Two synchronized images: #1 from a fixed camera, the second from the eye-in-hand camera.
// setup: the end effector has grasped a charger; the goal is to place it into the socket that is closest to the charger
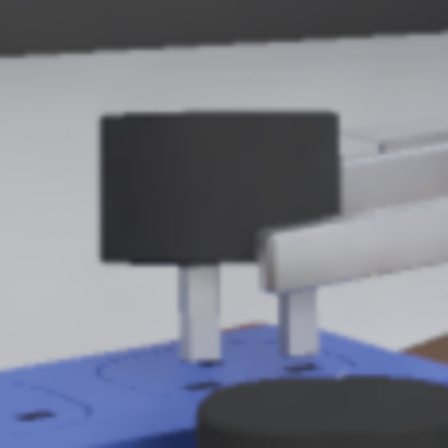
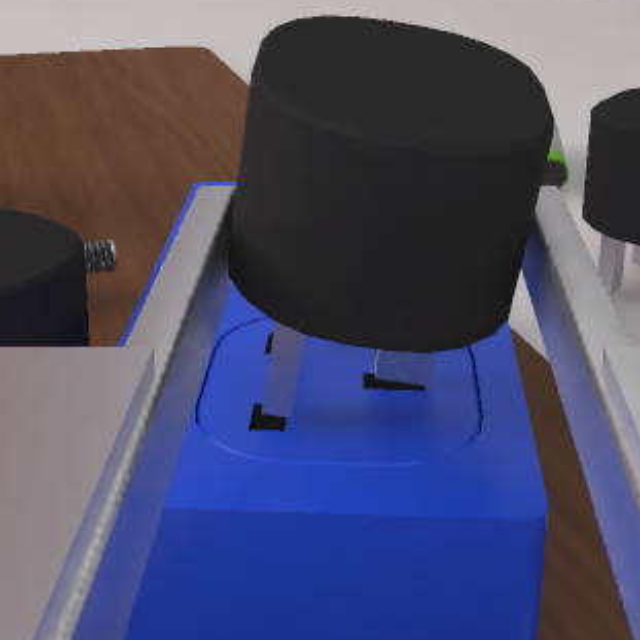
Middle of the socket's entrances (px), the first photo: [225, 368]
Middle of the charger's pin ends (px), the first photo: [221, 357]
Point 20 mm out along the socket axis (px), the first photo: [222, 261]
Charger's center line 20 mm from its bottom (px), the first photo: [220, 249]
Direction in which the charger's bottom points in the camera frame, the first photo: [0.02, 0.99, -0.16]
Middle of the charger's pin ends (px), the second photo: [349, 369]
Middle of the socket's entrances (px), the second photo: [341, 380]
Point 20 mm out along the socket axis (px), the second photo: [344, 251]
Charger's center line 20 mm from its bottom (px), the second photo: [372, 247]
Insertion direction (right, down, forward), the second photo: [-0.03, 0.95, 0.31]
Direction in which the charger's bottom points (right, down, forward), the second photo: [-0.17, 0.90, 0.40]
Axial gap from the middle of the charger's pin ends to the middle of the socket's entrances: 1.8 mm
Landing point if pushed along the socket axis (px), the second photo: [349, 380]
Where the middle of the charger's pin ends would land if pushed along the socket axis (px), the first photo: [221, 367]

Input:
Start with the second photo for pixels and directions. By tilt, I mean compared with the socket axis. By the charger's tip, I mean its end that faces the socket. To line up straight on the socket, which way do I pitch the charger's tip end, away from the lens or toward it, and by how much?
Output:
Toward the lens, 6°

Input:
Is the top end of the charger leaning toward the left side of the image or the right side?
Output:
Right side

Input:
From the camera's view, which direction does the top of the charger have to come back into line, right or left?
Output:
Left

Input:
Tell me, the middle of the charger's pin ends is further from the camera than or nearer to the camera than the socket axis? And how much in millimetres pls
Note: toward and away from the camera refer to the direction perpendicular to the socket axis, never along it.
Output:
0.0 mm

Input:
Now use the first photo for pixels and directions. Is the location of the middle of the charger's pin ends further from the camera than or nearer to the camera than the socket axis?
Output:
Further

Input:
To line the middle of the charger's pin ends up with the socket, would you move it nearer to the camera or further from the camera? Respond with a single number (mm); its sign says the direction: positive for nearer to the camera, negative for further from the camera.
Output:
1.0
